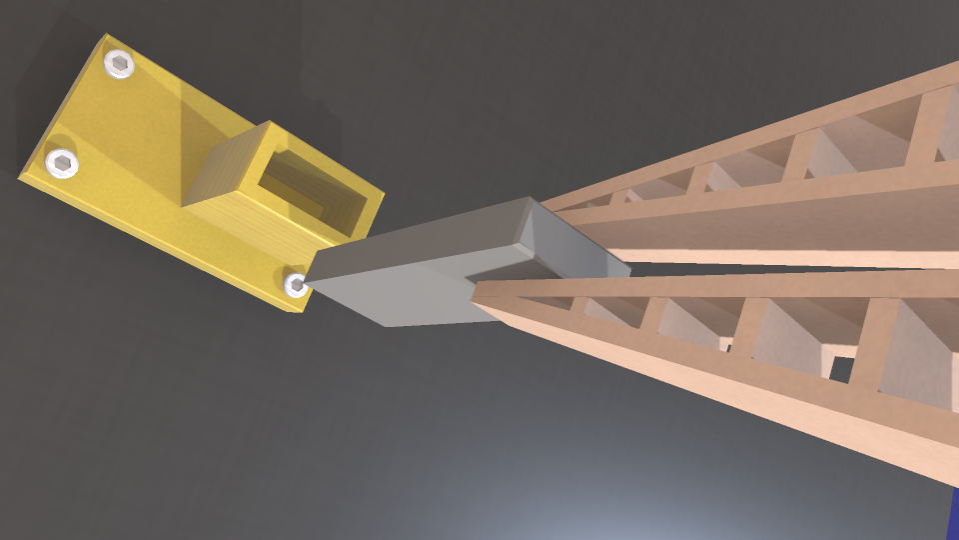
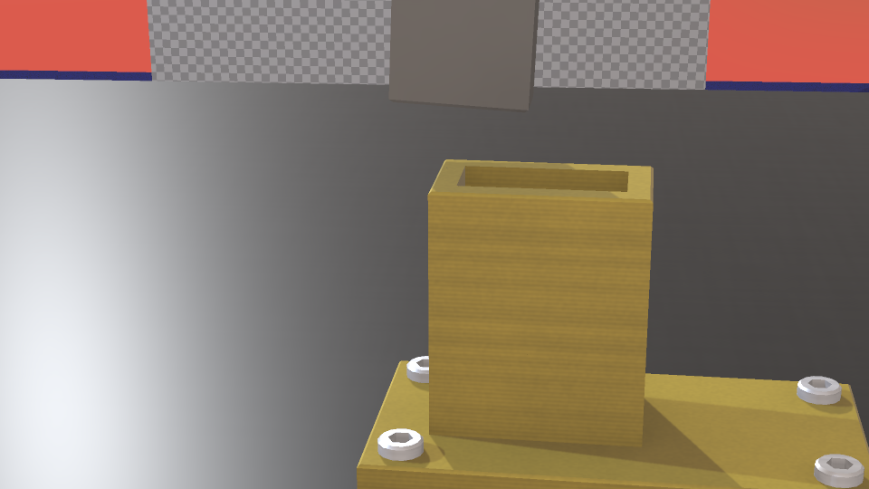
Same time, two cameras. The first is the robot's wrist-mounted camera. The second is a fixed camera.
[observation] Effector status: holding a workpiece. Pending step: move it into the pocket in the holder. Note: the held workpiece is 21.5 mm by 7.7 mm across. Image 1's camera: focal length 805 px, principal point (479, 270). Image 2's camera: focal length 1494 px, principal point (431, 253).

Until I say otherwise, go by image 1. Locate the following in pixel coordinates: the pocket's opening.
(314, 191)
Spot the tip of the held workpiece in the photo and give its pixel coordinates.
(350, 289)
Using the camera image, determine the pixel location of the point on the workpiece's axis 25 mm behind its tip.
(408, 281)
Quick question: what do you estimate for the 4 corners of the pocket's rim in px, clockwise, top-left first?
(277, 142), (367, 198), (350, 238), (257, 184)
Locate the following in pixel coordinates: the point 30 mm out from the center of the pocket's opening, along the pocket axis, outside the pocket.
(382, 174)
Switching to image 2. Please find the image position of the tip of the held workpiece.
(461, 101)
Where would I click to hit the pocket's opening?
(543, 178)
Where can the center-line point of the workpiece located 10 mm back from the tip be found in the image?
(464, 38)
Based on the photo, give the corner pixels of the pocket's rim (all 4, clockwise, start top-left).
(465, 165), (628, 171), (627, 191), (456, 185)
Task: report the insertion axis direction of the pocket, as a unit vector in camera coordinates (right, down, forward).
[0.00, 0.94, 0.33]
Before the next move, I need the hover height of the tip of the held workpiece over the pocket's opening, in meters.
0.0068
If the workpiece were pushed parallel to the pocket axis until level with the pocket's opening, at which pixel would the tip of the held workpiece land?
(461, 144)
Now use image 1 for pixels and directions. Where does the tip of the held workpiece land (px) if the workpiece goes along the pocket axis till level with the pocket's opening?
(336, 290)
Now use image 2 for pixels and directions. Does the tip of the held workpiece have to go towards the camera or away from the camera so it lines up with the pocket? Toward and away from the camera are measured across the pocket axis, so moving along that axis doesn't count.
Towards
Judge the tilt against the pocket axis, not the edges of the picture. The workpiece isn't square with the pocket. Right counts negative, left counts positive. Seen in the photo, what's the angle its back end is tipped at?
-2°
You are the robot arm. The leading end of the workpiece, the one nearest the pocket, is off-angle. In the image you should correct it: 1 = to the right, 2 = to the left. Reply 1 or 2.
1
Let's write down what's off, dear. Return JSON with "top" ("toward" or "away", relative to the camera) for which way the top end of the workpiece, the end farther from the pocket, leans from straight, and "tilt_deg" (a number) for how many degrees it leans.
{"top": "toward", "tilt_deg": 2}
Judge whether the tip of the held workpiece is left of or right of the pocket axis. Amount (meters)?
0.0124 m left
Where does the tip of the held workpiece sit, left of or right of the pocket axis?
Left
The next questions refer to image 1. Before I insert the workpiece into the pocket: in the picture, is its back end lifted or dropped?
Lifted
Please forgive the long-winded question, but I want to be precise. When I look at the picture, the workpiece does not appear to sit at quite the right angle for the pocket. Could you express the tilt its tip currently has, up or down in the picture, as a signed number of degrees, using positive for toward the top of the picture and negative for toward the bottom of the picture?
-3°
